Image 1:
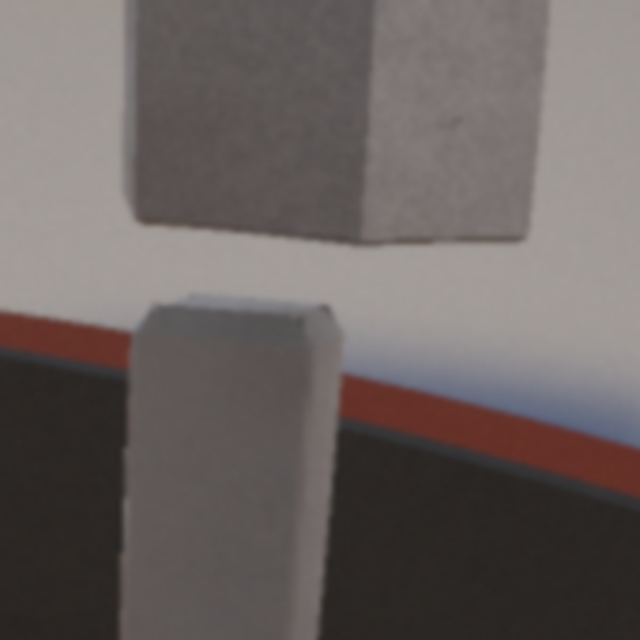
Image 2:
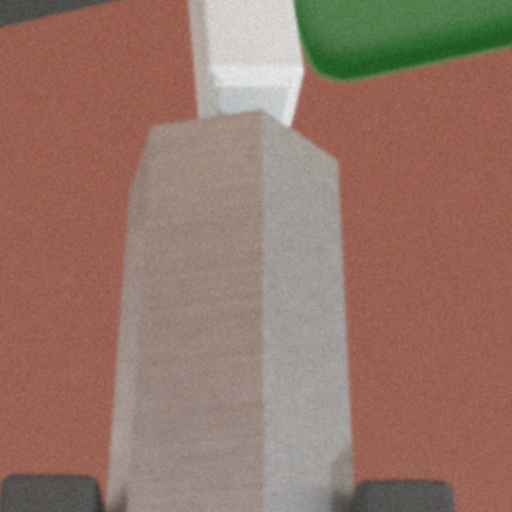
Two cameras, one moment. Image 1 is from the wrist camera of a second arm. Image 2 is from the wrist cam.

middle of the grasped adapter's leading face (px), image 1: (316, 213)
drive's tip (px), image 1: (244, 303)
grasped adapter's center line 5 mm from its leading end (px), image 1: (321, 117)
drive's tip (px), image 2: (251, 109)
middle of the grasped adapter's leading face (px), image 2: (231, 174)
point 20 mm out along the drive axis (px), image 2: (271, 279)
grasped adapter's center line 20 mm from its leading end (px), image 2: (228, 351)
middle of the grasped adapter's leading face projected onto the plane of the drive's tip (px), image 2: (227, 133)
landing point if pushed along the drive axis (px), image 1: (308, 314)

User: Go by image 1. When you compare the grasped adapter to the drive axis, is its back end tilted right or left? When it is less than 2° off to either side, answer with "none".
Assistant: none

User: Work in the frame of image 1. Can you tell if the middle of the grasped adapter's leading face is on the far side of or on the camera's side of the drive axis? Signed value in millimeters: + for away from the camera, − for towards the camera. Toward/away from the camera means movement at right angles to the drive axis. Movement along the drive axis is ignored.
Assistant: -2.7

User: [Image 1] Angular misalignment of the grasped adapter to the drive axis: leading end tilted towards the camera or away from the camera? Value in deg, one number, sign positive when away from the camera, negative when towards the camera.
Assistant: 5

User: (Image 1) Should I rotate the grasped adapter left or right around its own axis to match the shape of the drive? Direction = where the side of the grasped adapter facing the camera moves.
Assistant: left

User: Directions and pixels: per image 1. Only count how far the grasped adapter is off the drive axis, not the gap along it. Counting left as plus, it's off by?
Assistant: -3.3 mm

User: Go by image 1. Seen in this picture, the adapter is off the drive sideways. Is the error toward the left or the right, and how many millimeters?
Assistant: Toward the right, 3.3 mm

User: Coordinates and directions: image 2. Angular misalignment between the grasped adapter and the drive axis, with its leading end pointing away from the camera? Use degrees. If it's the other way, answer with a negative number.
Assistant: 1
